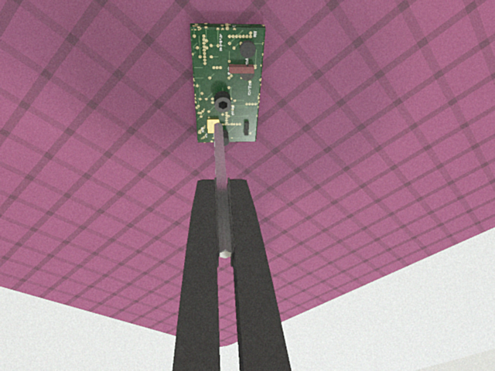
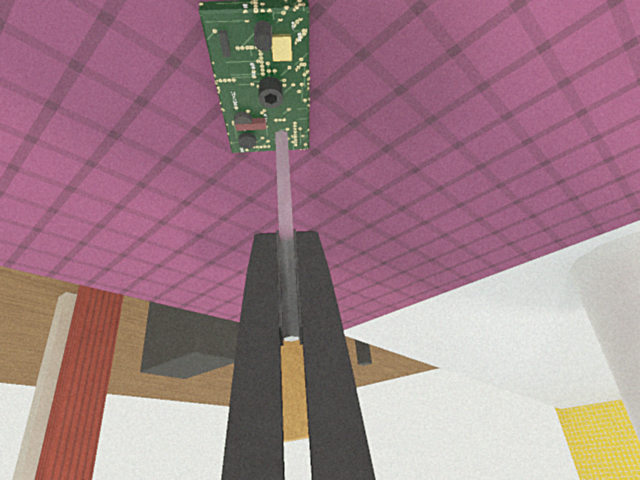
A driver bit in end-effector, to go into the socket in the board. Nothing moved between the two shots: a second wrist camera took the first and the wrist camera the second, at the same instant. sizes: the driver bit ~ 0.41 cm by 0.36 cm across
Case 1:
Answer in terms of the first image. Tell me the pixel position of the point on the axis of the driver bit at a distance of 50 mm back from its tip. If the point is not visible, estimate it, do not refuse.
(223, 220)
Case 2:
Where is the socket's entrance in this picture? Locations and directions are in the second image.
(270, 98)
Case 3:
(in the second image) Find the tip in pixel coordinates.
(281, 134)
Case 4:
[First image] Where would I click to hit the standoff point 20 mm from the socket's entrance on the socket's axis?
(225, 131)
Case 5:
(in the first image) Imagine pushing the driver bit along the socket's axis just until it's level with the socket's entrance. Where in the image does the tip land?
(216, 105)
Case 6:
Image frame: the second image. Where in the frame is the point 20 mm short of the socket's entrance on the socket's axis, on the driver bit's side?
(272, 145)
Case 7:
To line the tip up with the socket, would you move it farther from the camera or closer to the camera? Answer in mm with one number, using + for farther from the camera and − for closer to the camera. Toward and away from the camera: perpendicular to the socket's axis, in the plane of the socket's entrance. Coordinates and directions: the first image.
0.0
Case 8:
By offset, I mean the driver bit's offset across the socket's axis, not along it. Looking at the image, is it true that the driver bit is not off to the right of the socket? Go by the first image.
Yes
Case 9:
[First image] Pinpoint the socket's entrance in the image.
(223, 105)
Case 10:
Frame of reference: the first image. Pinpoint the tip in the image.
(217, 125)
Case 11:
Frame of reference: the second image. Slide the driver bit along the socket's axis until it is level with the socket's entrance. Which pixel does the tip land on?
(279, 98)
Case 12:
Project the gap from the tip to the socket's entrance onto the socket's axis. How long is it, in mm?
15.9 mm
